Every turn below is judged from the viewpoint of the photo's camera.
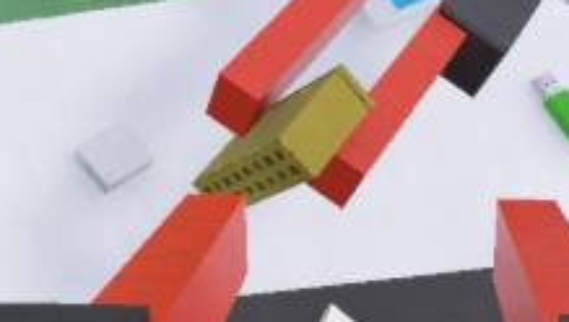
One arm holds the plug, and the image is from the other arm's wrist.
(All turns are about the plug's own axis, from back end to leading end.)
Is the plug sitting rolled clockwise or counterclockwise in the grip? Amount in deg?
Clockwise, 22 deg
